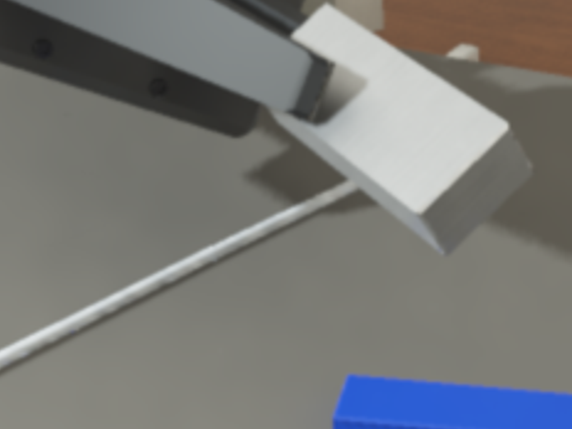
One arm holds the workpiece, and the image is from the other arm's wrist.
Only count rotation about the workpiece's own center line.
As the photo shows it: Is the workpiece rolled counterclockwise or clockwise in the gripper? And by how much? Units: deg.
clockwise, 27 degrees
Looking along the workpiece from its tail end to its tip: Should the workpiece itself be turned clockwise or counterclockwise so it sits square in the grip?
clockwise
